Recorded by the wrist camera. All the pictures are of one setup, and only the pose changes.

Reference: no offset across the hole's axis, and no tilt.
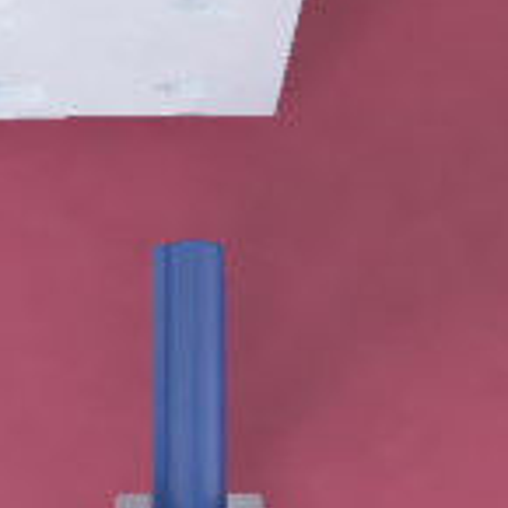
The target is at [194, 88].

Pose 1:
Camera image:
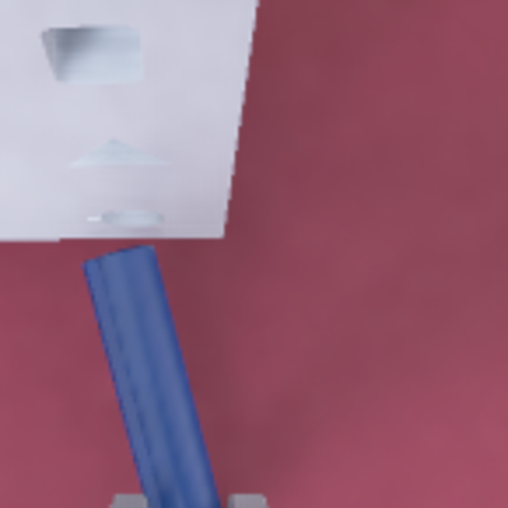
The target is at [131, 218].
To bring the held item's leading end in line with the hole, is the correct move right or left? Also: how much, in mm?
Right, 1.1 mm

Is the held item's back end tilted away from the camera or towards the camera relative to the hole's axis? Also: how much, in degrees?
Away, 6.0 degrees

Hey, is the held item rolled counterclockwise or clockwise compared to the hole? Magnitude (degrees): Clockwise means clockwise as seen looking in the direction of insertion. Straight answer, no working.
Clockwise, 17.4 degrees

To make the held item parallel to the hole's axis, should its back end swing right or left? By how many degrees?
Left, 14.9 degrees
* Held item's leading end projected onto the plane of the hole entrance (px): [122, 226]
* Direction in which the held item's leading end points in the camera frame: [-0.25, -0.96, -0.16]
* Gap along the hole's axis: 3.5 mm

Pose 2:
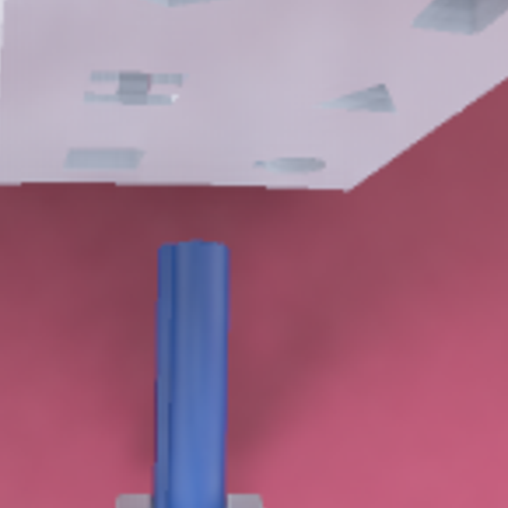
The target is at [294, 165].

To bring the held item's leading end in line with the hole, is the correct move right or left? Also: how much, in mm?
Right, 13.4 mm

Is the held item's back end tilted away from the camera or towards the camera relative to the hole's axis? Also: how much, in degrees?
Towards, 1.7 degrees

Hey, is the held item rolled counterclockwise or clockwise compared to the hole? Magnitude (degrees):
Clockwise, 3.0 degrees

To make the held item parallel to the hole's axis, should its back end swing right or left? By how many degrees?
Right, 2.6 degrees
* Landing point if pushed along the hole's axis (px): [196, 170]
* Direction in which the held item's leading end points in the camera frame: [0.02, -1.00, -0.02]
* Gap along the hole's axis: 10.9 mm

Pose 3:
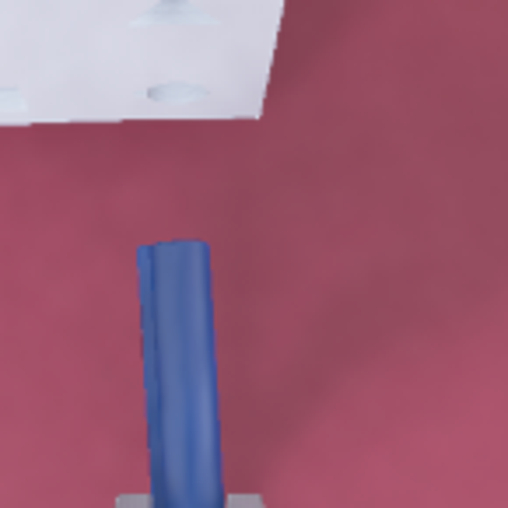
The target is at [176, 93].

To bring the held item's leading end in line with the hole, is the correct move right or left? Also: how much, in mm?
Right, 0.1 mm

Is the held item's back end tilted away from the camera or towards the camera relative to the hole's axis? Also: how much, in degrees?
Away, 3.1 degrees

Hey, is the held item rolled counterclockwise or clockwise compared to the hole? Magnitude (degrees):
Clockwise, 7.2 degrees

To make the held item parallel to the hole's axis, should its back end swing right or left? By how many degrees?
Left, 2.5 degrees
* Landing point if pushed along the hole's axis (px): [176, 93]
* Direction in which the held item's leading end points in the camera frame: [-0.06, -0.99, -0.12]
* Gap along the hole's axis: 21.4 mm

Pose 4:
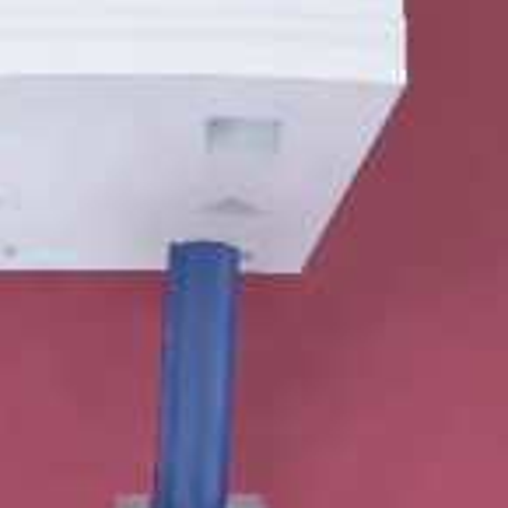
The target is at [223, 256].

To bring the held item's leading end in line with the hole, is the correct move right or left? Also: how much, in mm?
Right, 2.0 mm

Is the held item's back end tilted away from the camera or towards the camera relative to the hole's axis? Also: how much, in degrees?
Towards, 0.1 degrees

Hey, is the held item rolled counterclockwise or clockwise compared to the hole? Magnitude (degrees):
Clockwise, 10.9 degrees

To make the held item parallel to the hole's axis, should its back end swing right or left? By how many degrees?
Right, 2.0 degrees
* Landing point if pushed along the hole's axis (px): [209, 244]
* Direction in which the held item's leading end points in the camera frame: [0.06, -1.00, -0.04]
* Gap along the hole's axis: 0.3 mm

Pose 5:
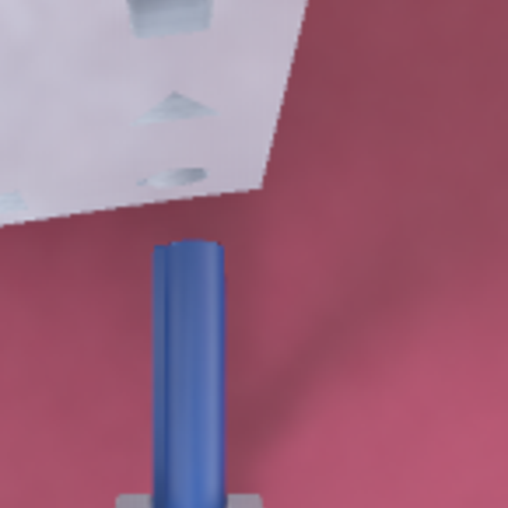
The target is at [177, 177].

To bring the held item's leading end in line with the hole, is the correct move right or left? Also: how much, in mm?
Left, 0.9 mm

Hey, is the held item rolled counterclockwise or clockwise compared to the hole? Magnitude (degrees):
0.0 degrees

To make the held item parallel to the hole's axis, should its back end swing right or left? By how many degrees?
Right, 7.8 degrees
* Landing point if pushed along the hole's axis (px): [184, 180]
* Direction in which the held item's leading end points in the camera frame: [0.00, -1.00, -0.04]
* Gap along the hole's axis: 9.5 mm

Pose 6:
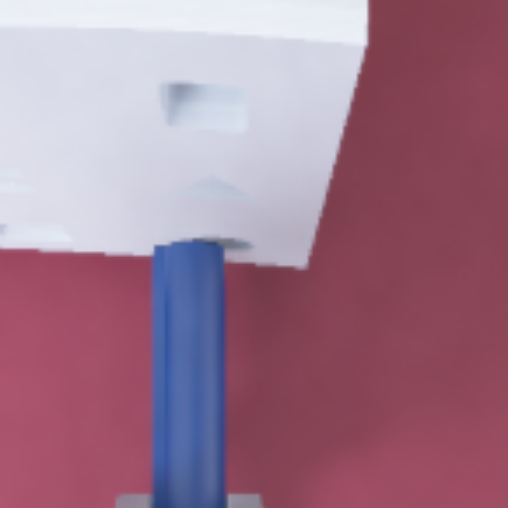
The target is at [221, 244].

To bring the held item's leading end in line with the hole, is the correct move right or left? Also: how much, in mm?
Right, 3.7 mm

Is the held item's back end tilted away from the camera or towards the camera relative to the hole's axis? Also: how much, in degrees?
Towards, 0.1 degrees

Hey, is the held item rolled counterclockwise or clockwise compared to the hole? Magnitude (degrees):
Clockwise, 3.2 degrees

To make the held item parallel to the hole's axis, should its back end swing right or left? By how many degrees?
Left, 4.8 degrees
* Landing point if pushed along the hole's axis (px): [194, 242]
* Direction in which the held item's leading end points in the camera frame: [0.00, -1.00, -0.04]
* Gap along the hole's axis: 0.5 mm

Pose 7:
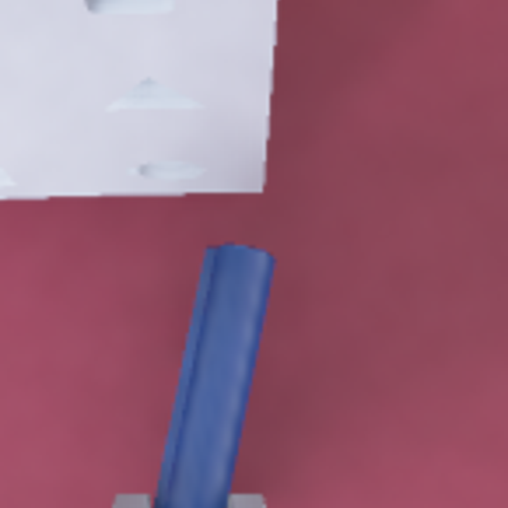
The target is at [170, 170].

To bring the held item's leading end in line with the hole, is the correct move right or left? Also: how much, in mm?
Left, 10.0 mm

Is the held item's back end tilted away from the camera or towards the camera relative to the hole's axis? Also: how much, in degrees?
Towards, 1.6 degrees

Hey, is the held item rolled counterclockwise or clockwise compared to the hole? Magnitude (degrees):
Counterclockwise, 15.7 degrees

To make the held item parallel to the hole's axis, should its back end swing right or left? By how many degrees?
Right, 11.3 degrees
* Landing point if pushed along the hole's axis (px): [245, 191]
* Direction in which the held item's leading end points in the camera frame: [0.20, -0.98, -0.02]
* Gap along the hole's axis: 8.7 mm
